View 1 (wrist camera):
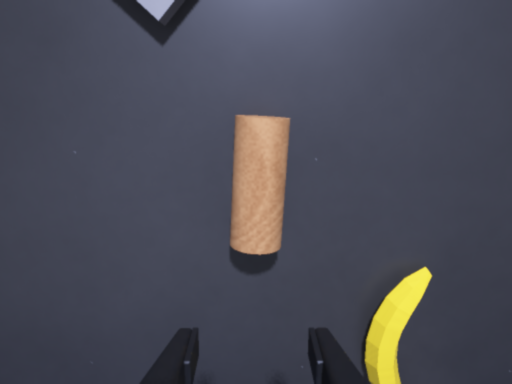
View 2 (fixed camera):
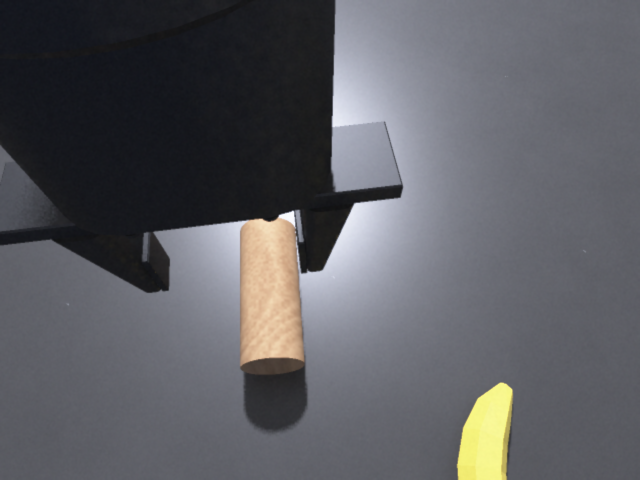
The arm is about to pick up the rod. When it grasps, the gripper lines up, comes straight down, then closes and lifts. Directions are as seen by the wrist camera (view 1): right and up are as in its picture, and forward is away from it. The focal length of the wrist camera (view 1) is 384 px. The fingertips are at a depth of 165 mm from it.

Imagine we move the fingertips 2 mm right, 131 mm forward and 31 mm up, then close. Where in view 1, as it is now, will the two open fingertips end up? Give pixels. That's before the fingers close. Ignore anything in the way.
(226, 234) and (287, 234)

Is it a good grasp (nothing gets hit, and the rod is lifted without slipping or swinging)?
Yes.

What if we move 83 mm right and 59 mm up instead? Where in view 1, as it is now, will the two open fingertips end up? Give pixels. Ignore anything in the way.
(392, 203) and (500, 203)

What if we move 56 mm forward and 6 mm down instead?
(213, 313) and (294, 313)
